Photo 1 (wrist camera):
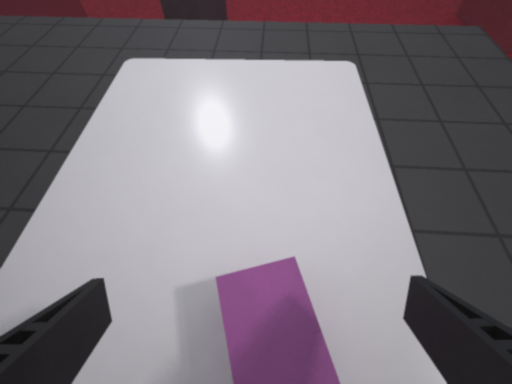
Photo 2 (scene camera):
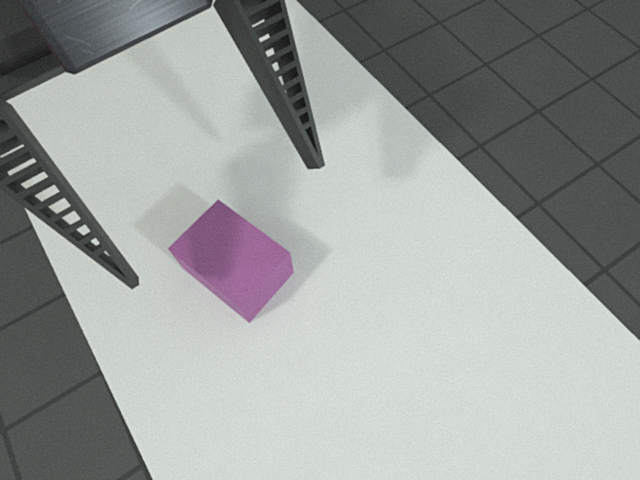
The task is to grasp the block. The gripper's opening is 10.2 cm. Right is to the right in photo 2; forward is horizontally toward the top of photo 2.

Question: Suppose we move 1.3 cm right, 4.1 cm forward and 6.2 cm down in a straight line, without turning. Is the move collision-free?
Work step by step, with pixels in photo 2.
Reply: Path of the gripper's tip: (231, 221) to (274, 211)
Height above the table: 6.6 cm to 0.3 cm
After 4.0 cm, a finger hits the block at (171, 251).
Answer: No
